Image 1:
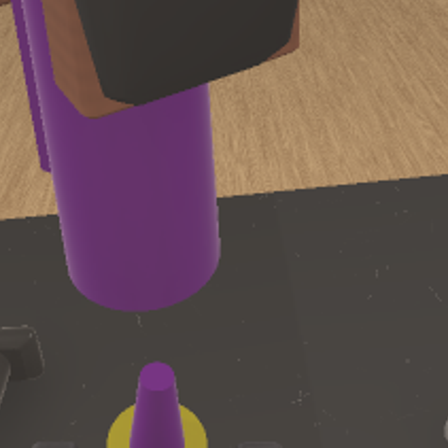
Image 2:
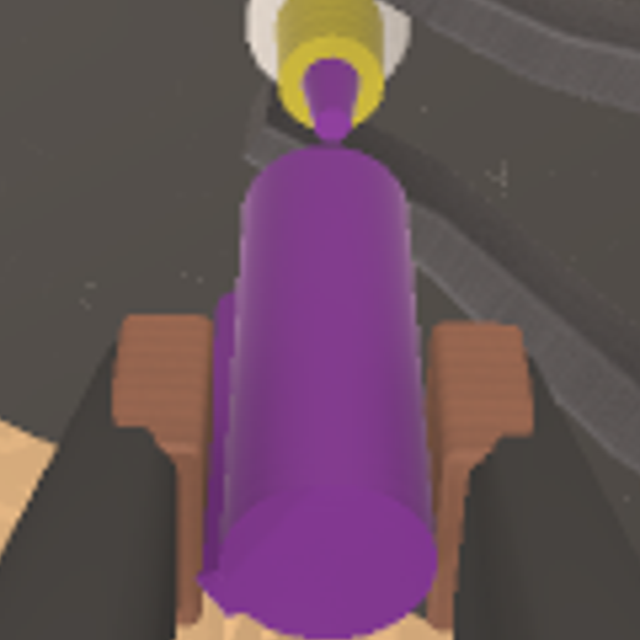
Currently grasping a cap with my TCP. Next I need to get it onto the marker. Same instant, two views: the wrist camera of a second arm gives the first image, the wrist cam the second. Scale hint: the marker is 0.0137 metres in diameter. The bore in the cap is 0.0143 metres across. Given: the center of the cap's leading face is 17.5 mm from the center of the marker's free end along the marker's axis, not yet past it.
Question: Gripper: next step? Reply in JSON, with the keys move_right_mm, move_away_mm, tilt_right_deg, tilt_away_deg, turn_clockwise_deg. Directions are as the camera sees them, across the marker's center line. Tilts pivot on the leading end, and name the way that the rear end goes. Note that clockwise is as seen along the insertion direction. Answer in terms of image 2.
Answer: {"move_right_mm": 1.0, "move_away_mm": -1.1, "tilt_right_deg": 0, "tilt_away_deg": -6, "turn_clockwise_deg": 0}
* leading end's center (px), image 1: (143, 254)
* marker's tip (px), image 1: (157, 376)
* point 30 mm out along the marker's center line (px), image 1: (157, 157)
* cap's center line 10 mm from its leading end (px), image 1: (134, 179)
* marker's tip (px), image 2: (332, 125)
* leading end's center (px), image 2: (325, 213)
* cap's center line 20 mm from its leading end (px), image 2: (326, 342)
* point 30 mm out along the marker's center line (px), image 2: (337, 269)
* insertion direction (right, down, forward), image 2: [-0.03, -0.39, 0.92]
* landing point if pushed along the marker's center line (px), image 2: (323, 134)
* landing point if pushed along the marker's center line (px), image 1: (144, 374)
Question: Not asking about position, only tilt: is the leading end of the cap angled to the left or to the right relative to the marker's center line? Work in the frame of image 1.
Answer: right
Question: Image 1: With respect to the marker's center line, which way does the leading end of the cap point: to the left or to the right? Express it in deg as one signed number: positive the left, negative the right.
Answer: -5
